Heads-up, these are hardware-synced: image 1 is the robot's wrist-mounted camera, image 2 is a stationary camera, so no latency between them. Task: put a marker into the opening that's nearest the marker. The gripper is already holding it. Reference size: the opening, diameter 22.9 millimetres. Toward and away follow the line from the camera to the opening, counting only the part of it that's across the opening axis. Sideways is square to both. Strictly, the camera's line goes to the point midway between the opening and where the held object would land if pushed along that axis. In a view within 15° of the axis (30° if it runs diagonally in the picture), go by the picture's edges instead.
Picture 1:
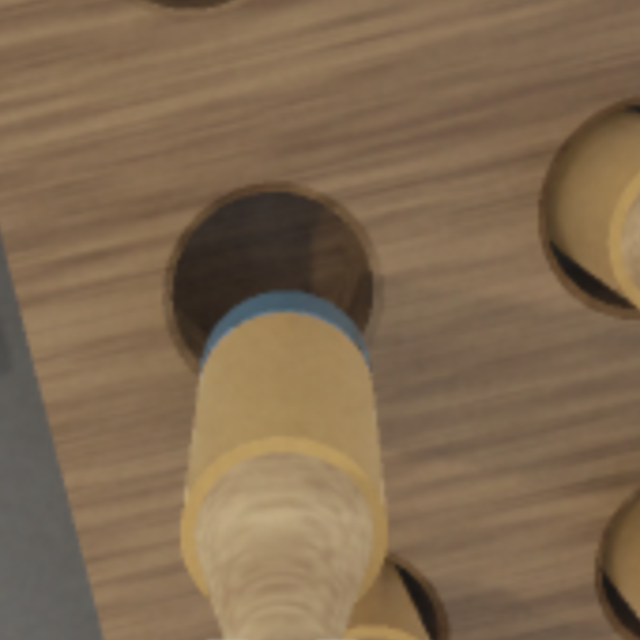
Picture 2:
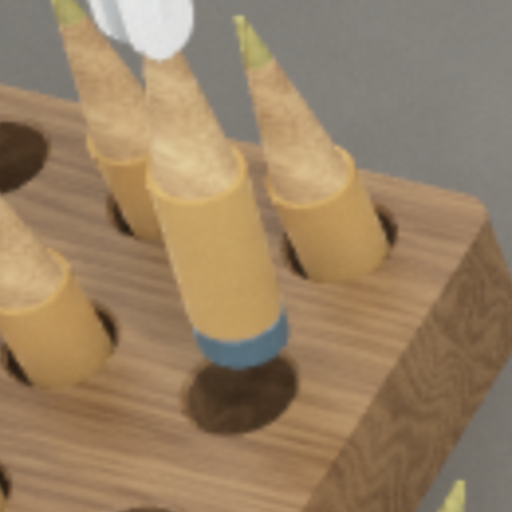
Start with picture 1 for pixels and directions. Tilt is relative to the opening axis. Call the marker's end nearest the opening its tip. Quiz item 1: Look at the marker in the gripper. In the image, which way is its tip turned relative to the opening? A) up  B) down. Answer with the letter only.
A
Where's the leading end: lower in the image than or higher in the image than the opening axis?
lower
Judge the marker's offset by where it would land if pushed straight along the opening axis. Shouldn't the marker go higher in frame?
Yes
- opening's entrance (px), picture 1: (273, 295)
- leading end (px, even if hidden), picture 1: (285, 370)
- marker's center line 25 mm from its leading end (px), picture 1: (284, 451)
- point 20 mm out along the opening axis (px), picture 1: (291, 331)
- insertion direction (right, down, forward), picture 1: [-0.07, -0.35, 0.94]
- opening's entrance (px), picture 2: (239, 388)
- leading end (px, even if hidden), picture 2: (244, 337)
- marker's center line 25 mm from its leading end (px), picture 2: (218, 249)
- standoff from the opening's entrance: 9 mm
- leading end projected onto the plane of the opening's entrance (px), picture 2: (259, 366)
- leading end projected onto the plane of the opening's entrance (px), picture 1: (278, 353)
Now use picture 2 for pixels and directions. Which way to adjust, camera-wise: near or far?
Near.
